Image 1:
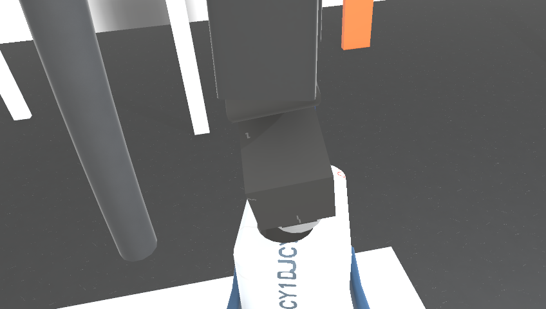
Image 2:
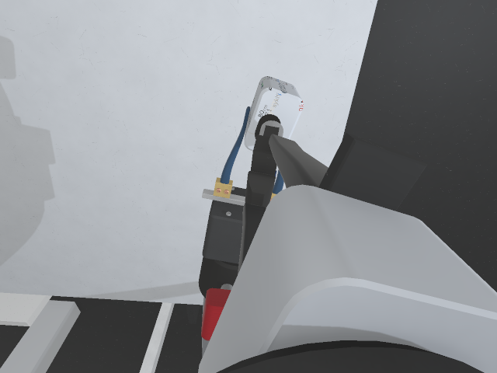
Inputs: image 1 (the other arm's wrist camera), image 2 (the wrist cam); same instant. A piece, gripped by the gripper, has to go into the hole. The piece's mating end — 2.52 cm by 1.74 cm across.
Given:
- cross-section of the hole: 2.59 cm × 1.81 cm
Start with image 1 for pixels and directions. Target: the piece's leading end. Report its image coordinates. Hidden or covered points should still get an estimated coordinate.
[294, 198]

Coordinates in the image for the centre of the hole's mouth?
[286, 213]

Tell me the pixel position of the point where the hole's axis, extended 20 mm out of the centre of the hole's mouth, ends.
[284, 162]

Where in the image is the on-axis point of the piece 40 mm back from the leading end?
[276, 112]

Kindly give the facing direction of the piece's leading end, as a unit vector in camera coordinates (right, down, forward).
[0.15, 0.59, 0.79]

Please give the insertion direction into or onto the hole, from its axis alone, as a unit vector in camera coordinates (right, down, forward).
[0.05, 0.85, 0.53]

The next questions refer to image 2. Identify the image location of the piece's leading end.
[271, 133]

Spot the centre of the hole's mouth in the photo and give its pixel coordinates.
[267, 130]

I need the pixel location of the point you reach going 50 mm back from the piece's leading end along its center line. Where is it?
[260, 182]

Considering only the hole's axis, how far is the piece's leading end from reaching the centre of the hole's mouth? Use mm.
6.1 mm

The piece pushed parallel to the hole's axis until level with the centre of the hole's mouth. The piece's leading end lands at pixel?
[271, 130]

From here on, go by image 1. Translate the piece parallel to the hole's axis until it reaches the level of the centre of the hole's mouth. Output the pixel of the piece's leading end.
[295, 212]

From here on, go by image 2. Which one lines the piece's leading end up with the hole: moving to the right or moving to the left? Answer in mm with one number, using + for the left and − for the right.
2.8

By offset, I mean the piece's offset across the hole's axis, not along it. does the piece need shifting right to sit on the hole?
no

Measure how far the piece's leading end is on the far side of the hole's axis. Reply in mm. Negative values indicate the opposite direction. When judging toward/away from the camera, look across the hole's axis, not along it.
0.7

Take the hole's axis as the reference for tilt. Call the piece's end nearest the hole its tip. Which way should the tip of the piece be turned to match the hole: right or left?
Left

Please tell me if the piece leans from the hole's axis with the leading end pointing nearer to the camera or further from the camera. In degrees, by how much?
Nearer, 18°

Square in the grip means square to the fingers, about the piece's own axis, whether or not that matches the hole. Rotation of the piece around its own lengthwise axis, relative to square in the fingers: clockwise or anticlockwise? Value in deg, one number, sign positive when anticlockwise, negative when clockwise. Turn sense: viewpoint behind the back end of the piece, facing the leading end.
11

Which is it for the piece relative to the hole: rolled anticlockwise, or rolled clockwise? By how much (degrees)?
Anticlockwise, 12°

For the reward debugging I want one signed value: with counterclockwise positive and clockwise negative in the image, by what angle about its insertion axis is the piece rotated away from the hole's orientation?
12°

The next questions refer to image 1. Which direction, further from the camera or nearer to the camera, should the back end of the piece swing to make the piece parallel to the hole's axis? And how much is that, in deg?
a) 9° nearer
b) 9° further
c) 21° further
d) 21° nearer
c

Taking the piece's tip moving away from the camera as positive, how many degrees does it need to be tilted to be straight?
-21°
